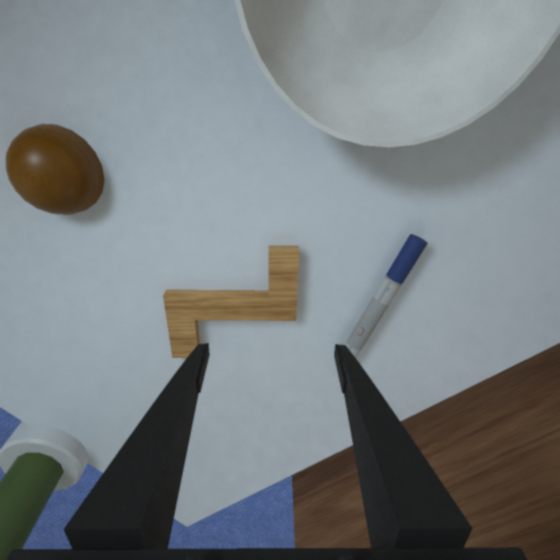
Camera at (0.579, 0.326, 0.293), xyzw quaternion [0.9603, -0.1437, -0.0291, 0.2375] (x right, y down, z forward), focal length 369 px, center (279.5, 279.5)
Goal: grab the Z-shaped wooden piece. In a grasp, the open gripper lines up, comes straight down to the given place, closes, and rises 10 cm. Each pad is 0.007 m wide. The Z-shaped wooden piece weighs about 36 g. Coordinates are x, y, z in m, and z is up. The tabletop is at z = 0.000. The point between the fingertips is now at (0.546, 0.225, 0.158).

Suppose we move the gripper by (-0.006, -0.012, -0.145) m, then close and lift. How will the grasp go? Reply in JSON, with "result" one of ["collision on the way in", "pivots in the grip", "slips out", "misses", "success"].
{"result": "misses"}

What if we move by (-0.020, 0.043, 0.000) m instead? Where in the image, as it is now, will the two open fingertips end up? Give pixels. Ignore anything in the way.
(125, 280) and (264, 281)

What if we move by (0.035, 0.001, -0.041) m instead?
(281, 284) and (386, 285)
